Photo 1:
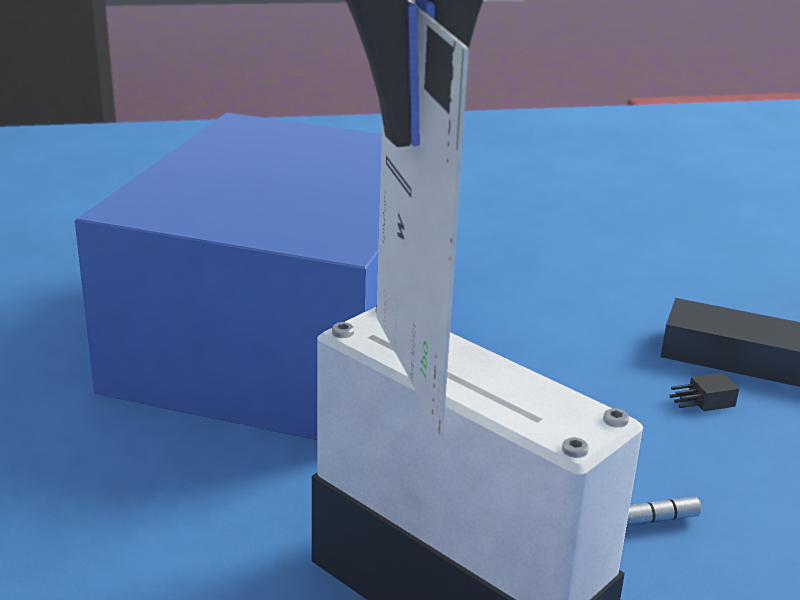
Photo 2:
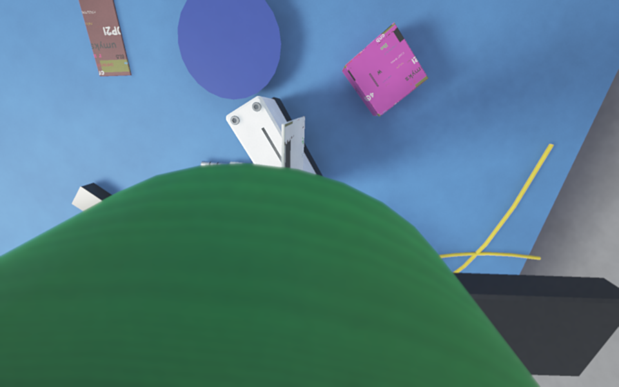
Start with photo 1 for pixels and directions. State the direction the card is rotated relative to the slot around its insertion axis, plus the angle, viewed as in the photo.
clockwise, 32°

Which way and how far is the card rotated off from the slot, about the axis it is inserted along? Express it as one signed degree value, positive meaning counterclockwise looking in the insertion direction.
-32°

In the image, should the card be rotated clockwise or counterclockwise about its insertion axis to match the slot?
counterclockwise

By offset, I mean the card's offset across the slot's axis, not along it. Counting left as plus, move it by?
-10.6 mm

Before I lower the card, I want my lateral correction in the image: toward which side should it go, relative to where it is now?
The right.

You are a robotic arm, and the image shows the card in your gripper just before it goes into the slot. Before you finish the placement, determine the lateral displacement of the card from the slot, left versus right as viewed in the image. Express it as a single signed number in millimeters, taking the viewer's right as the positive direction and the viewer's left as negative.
-10.6 mm

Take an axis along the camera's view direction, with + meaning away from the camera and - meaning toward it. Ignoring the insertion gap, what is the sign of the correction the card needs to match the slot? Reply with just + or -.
+
